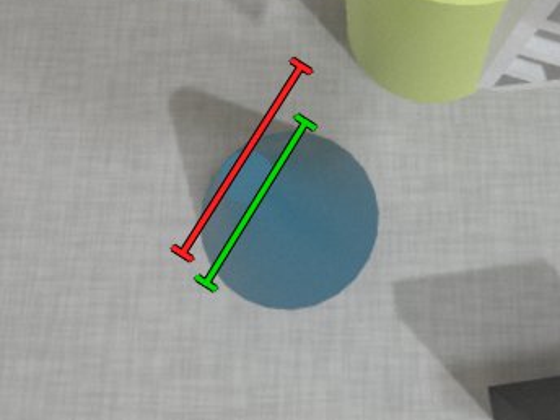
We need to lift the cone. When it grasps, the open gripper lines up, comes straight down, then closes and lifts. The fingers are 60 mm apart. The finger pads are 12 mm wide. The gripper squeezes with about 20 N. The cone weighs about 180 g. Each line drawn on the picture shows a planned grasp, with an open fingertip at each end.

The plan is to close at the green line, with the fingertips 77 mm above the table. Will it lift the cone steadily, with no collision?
Yes.
